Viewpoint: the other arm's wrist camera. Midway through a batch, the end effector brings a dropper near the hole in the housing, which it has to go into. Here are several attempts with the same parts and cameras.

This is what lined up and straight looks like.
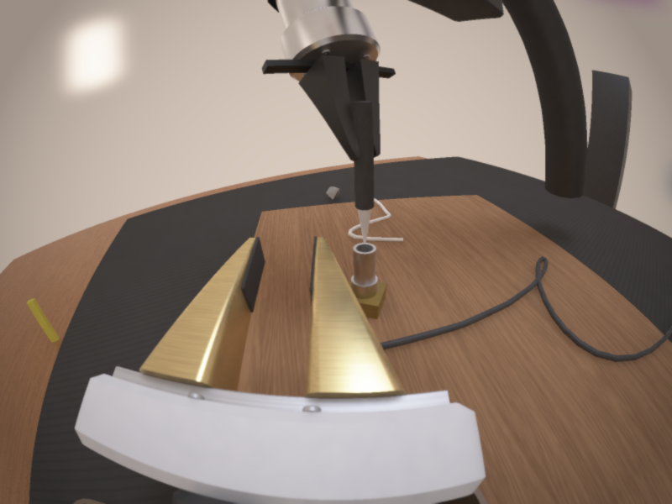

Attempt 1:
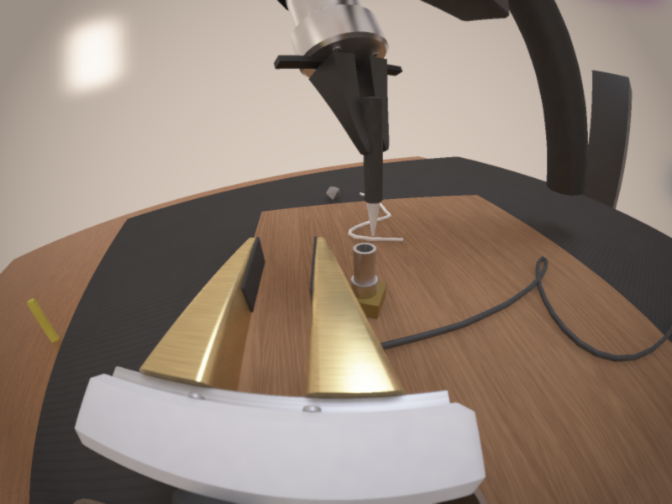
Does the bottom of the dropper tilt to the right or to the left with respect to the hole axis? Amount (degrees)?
0 degrees

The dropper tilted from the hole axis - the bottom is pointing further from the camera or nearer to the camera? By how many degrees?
0 degrees

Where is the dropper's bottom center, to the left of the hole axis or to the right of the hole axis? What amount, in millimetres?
right, 6.5 mm

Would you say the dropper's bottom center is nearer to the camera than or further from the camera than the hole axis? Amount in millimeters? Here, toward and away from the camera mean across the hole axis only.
further, 5.4 mm
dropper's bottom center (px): (373, 235)
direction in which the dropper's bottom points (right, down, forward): [0.05, 0.87, 0.49]

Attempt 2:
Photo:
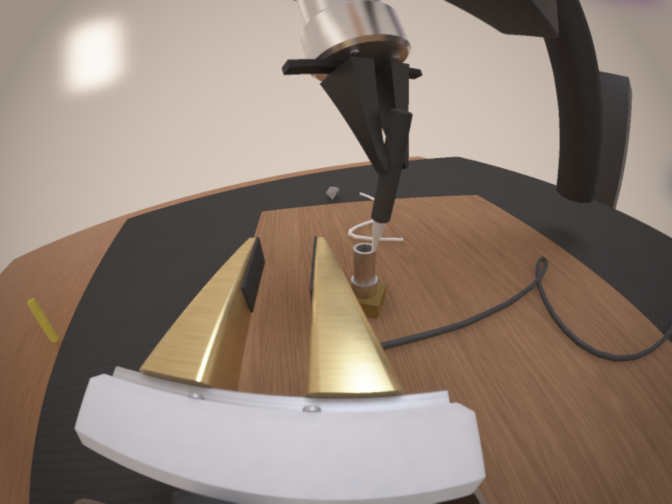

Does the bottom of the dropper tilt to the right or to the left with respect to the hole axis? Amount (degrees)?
left, 10 degrees

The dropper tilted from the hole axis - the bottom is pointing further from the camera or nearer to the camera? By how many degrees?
further, 6 degrees

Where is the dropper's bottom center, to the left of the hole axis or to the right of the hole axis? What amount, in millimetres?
right, 6.4 mm

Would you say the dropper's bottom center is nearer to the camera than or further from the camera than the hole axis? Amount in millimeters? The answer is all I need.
nearer, 7.5 mm
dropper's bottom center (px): (373, 251)
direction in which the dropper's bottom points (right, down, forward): [-0.11, 0.80, 0.59]

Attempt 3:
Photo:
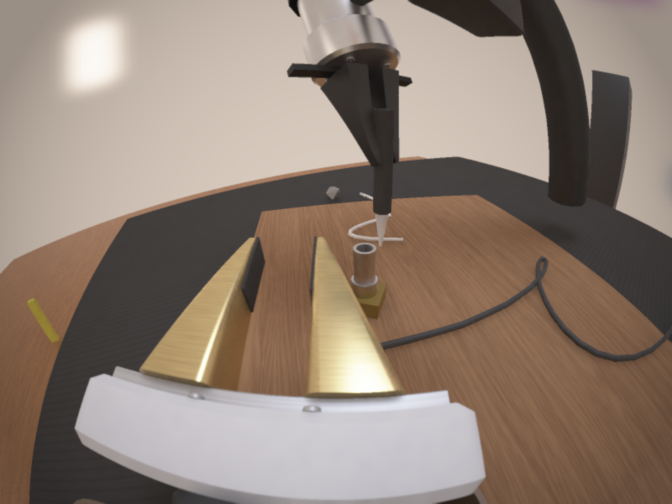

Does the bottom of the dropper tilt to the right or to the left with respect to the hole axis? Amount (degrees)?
left, 1 degree

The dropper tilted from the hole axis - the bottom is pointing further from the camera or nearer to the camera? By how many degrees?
nearer, 1 degree

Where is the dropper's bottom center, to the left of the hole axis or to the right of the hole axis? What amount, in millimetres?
right, 12.3 mm

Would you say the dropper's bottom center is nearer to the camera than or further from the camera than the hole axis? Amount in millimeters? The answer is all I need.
further, 3.6 mm
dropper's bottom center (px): (380, 246)
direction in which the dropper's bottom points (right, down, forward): [0.03, 0.88, 0.47]

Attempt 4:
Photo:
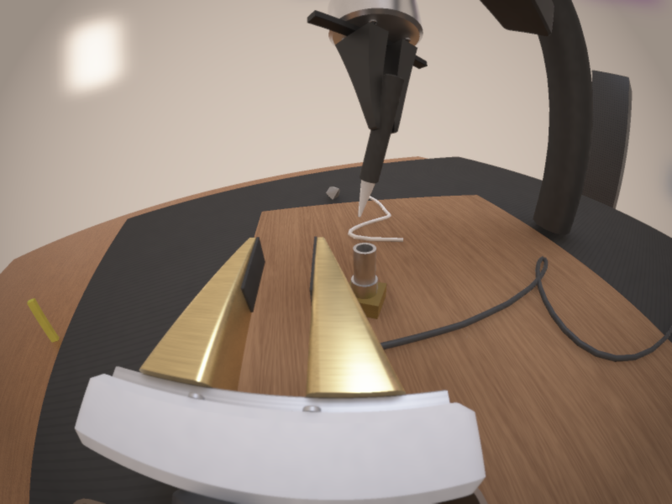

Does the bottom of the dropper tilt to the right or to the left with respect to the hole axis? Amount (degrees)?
left, 14 degrees

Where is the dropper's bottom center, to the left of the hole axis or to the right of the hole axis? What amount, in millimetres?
left, 3.9 mm

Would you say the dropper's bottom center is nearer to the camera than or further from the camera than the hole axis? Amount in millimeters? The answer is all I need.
further, 1.0 mm
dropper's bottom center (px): (359, 216)
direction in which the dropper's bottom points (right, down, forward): [-0.20, 0.85, 0.49]

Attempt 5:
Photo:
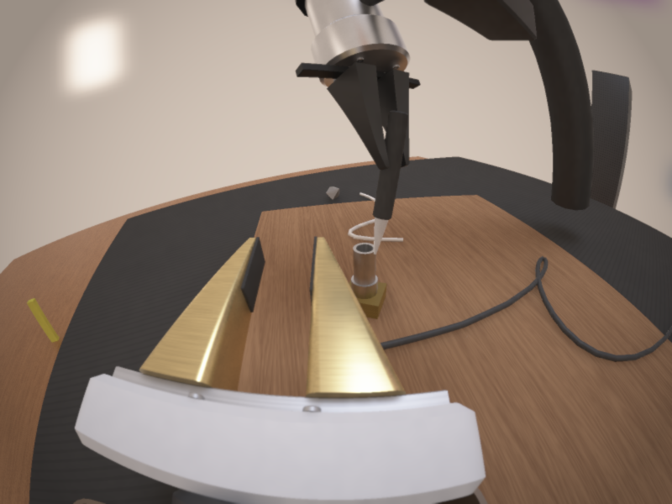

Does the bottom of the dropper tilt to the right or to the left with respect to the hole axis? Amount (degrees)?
left, 9 degrees

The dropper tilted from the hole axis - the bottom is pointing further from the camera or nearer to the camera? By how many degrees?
nearer, 9 degrees

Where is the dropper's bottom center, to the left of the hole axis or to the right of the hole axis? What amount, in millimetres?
right, 7.9 mm

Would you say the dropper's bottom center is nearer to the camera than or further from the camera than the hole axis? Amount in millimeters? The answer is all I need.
nearer, 9.4 mm
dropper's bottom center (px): (374, 253)
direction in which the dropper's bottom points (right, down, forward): [-0.13, 0.92, 0.36]
